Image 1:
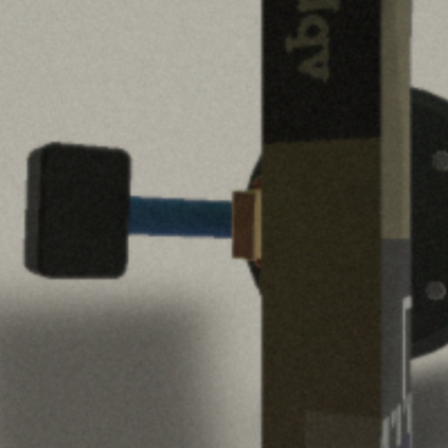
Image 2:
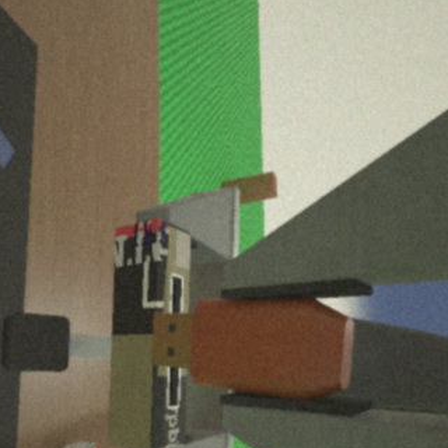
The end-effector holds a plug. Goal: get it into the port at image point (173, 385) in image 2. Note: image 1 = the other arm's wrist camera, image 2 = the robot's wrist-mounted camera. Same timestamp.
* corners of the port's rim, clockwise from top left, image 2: [169, 363], [179, 364], [178, 405], [168, 406]
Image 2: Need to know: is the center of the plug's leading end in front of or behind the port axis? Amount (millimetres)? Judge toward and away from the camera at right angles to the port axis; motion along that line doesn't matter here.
23 mm in front
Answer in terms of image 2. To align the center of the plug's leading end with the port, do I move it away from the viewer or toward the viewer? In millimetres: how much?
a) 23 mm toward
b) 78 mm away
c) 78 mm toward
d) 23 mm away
d
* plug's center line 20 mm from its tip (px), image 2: [233, 344]
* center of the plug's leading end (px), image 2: [158, 338]
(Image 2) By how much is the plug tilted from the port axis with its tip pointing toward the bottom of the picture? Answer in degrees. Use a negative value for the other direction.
-4
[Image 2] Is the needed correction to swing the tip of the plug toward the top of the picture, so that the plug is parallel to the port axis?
no
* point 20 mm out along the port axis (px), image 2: [234, 389]
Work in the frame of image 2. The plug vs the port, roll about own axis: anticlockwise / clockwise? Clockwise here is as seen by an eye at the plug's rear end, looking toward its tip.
anticlockwise
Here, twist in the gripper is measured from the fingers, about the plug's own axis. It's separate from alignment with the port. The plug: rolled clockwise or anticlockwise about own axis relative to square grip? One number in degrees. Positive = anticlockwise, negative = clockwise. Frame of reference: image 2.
0
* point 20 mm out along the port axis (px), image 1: [385, 154]
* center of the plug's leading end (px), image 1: [243, 225]
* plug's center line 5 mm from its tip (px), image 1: [254, 223]
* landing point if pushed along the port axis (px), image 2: [119, 338]
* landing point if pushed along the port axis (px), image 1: [211, 223]
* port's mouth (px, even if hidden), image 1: [354, 139]
